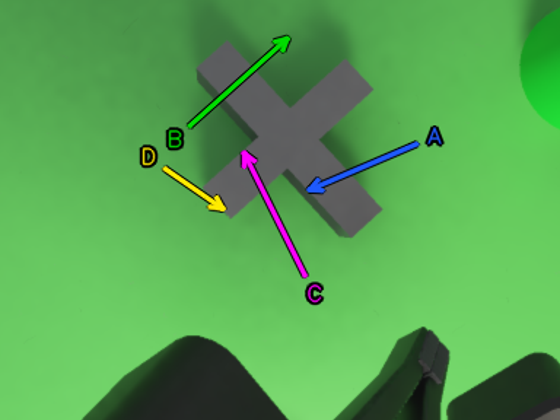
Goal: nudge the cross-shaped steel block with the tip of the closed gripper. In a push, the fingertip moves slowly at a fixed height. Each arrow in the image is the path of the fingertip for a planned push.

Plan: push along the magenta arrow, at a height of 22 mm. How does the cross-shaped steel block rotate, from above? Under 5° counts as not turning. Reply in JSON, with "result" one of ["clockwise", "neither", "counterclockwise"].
{"result": "clockwise"}

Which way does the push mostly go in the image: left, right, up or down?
up

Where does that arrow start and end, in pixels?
From (305, 275) to (244, 153)
